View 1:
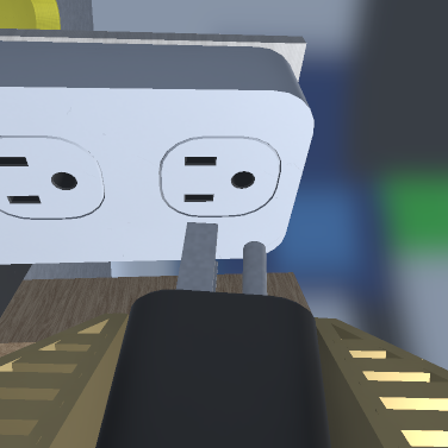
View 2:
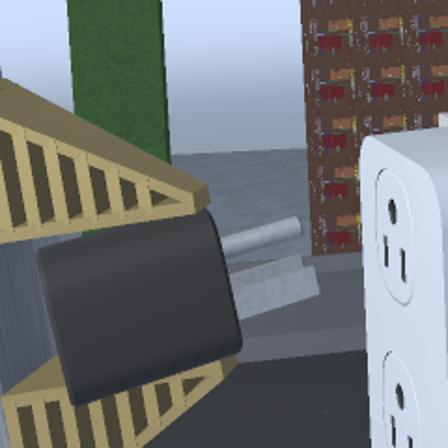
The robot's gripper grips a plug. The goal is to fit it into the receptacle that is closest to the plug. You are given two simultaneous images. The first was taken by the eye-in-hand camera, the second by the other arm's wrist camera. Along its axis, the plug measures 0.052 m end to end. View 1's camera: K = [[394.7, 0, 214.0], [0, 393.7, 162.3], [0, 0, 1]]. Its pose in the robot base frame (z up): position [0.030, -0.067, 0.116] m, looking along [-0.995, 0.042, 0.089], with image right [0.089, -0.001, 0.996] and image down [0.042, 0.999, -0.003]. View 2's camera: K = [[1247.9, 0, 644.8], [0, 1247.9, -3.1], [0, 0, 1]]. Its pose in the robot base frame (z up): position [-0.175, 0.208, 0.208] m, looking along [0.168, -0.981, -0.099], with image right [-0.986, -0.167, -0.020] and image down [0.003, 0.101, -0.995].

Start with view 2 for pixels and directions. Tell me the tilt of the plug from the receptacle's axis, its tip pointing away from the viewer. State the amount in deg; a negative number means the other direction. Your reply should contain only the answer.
-2.7
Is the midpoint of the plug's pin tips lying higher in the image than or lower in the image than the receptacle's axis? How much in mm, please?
0.1 mm lower
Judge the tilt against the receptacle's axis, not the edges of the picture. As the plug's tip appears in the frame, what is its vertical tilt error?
Tip tilted up
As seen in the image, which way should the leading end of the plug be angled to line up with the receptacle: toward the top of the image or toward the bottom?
bottom
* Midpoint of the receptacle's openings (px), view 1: (219, 180)
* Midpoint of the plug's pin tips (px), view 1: (227, 244)
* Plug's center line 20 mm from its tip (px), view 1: (221, 335)
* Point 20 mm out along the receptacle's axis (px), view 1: (227, 244)
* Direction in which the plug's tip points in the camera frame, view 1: [0.08, -0.65, 0.76]
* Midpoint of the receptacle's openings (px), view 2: (393, 236)
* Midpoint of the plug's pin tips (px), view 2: (306, 251)
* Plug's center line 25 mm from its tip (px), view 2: (190, 286)
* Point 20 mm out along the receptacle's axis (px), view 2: (306, 250)
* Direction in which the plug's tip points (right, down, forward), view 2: [0.86, -0.21, 0.46]
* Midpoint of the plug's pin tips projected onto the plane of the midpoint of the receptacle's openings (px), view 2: (393, 236)
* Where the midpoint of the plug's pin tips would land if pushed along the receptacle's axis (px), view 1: (219, 180)
